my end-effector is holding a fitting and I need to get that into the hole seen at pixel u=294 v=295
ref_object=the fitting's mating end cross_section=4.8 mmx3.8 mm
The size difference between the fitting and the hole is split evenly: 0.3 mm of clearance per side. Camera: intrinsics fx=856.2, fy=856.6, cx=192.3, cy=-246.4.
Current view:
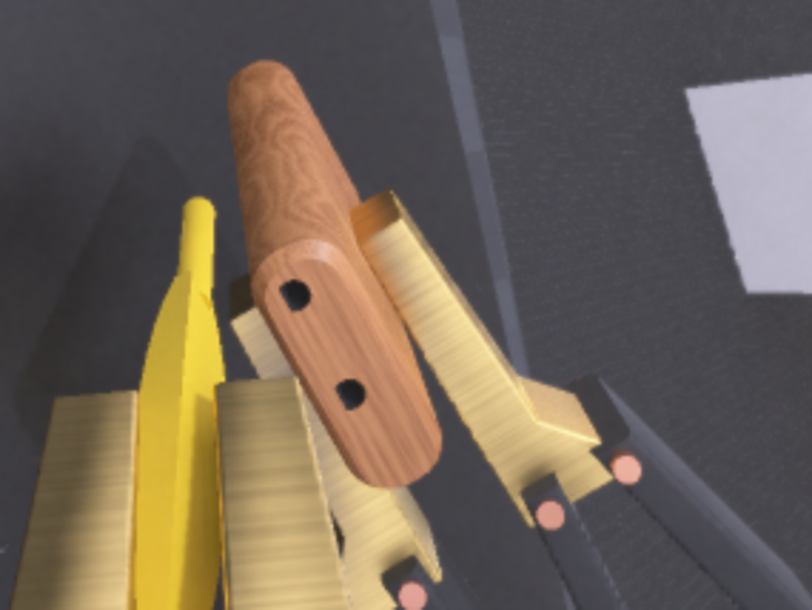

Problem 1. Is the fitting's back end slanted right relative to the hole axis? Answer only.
No

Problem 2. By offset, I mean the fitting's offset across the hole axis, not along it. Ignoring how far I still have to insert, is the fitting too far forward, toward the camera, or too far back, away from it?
It's too far forward.

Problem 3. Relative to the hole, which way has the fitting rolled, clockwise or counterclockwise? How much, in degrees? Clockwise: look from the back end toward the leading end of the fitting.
Counterclockwise, 1 degree
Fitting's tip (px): x=198, y=211
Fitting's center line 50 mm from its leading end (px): x=174, y=568
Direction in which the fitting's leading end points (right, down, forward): [0.05, -0.14, 0.99]
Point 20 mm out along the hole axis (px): x=315, y=408
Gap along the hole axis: 0 mm
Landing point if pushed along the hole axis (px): x=198, y=210
